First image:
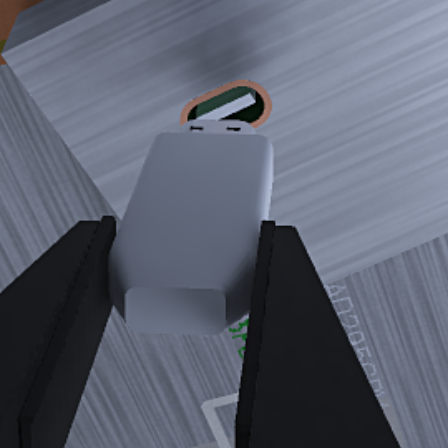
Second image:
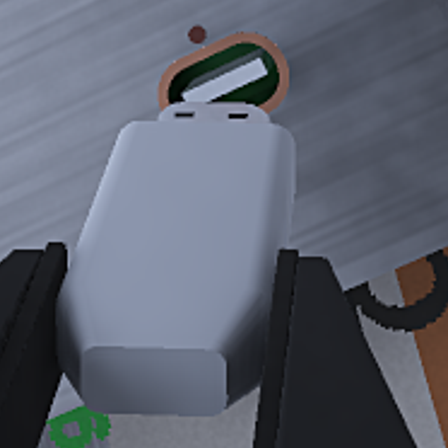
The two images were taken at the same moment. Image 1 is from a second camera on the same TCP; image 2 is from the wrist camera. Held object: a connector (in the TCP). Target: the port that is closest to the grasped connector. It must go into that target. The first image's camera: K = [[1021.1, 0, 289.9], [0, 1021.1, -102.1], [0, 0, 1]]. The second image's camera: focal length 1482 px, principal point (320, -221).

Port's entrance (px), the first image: (225, 113)
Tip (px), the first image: (217, 139)
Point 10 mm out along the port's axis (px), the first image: (224, 149)
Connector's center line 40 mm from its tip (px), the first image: (179, 296)
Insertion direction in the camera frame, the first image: [-0.04, -0.37, 0.93]
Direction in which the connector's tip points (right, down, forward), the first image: [0.04, -0.23, 0.97]
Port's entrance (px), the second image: (223, 86)
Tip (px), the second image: (214, 130)
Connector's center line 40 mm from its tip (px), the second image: (158, 360)
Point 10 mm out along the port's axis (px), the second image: (205, 112)
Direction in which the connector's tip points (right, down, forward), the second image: [0.04, -0.23, 0.97]
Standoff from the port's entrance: 10.0 mm
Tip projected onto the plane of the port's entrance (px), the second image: (231, 103)
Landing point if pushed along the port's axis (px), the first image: (219, 103)
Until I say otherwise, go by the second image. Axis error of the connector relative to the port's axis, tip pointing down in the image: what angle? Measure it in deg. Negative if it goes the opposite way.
-9
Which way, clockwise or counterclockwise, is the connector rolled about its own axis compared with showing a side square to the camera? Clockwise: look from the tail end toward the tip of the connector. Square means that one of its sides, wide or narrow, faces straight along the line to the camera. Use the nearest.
Counterclockwise
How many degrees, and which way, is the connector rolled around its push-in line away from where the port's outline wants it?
27° clockwise.
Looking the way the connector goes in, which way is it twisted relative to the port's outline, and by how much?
Clockwise, 27°
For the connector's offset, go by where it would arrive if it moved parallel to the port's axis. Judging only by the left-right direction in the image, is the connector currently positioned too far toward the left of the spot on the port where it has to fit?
No
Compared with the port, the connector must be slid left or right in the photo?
Left
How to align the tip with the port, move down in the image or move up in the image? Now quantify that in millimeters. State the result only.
Up, 1.9 mm
